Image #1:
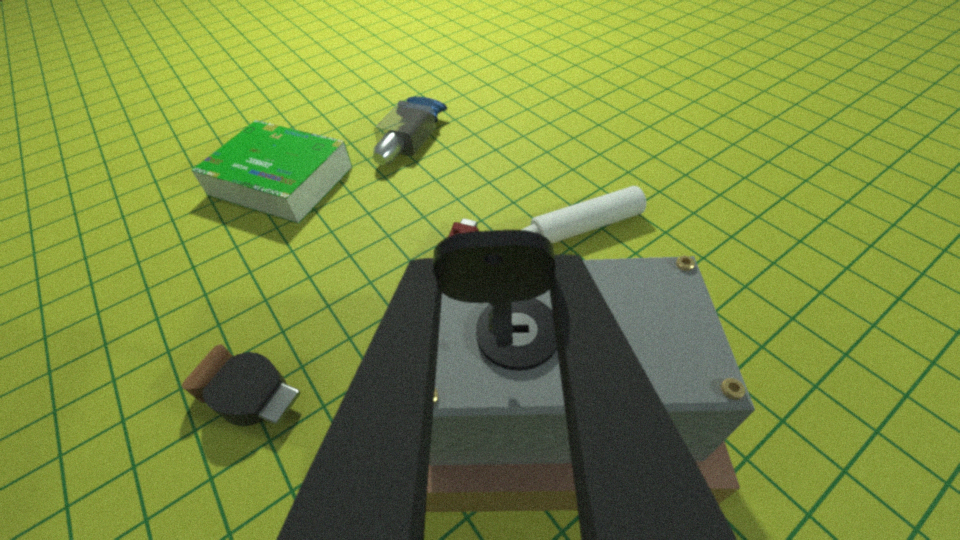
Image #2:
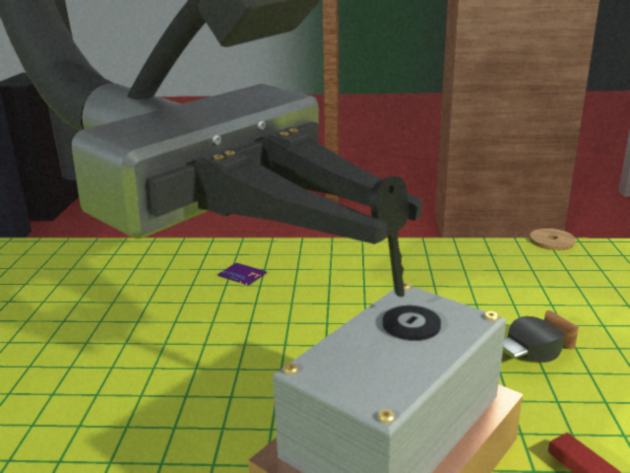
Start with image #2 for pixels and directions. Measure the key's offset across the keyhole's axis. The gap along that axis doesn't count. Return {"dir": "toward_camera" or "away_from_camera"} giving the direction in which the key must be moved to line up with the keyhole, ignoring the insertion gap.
{"dir": "toward_camera"}
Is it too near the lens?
No
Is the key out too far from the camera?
Yes
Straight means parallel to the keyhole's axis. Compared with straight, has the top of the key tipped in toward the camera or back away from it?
It has tipped 6.7 degrees back away from the camera.
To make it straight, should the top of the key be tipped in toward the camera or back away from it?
It should be tipped 6.7 degrees in toward the camera.
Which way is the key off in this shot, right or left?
It's off to the left.
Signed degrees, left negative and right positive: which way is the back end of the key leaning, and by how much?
-8.5°
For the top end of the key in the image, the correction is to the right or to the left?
right
